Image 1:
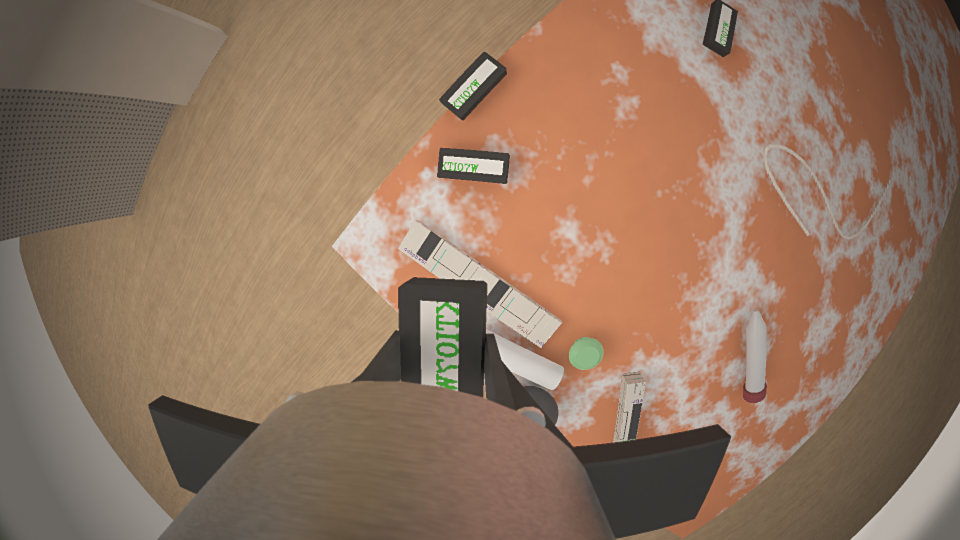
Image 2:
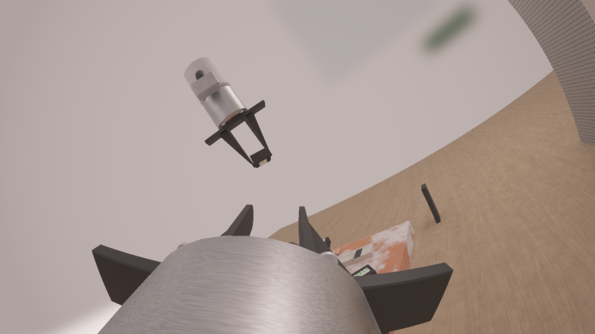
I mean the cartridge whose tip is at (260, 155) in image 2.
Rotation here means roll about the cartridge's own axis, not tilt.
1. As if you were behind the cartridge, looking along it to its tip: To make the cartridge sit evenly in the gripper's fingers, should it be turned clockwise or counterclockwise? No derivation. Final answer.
clockwise

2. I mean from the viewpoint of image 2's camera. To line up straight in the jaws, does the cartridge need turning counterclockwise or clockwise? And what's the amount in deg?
8° counterclockwise

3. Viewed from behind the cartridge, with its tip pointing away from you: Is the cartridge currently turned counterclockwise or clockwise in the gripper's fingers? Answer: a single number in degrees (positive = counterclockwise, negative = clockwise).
8
